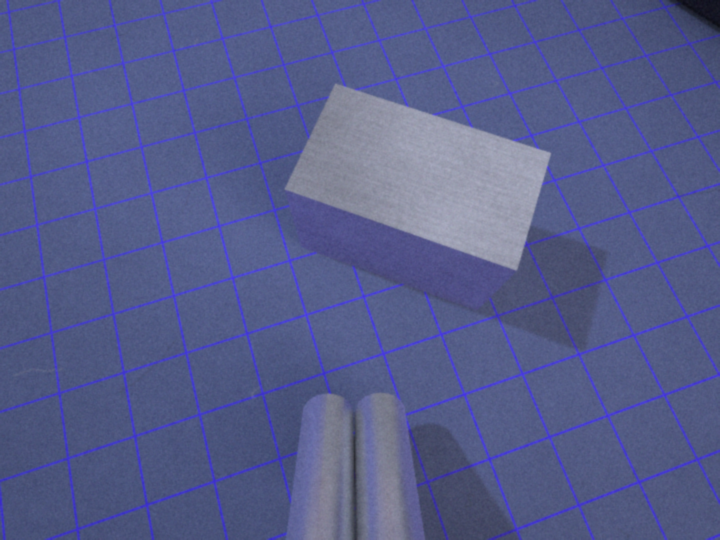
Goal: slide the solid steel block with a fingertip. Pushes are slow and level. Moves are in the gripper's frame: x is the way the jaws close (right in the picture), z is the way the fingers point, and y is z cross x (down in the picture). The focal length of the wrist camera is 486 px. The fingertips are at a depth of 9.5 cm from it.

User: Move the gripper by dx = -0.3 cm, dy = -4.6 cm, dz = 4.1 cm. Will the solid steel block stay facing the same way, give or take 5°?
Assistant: No

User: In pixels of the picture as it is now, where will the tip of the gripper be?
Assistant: (339, 160)
